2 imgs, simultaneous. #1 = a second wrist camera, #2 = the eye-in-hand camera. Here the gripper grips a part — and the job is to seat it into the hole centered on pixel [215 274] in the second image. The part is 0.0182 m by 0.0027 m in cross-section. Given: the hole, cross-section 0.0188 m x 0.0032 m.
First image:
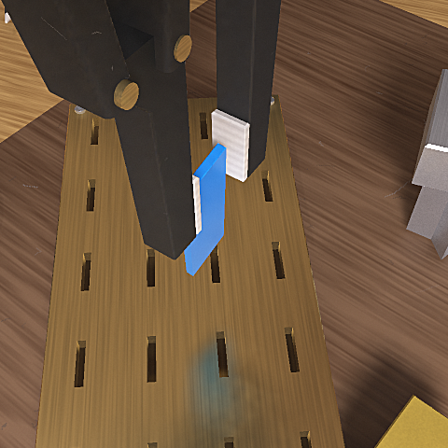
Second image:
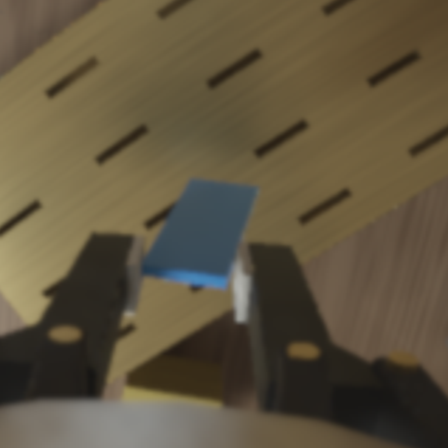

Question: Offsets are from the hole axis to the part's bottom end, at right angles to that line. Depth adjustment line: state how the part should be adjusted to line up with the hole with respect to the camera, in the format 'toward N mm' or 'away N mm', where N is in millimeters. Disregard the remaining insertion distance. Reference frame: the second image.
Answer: away 36 mm

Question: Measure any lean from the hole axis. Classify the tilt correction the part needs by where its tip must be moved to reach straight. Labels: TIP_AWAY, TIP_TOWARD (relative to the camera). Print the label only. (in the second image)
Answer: TIP_AWAY

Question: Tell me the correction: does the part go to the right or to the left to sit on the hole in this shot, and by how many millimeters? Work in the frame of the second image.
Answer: To the left, 5 millimeters

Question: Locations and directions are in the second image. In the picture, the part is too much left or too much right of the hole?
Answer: Too much right

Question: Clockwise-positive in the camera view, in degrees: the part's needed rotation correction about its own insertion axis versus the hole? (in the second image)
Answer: -38°

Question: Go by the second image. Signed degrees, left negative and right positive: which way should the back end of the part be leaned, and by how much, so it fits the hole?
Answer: +12°

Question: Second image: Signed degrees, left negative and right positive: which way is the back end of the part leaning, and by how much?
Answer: -12°

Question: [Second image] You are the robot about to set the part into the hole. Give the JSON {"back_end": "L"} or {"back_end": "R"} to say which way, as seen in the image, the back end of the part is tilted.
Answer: {"back_end": "L"}
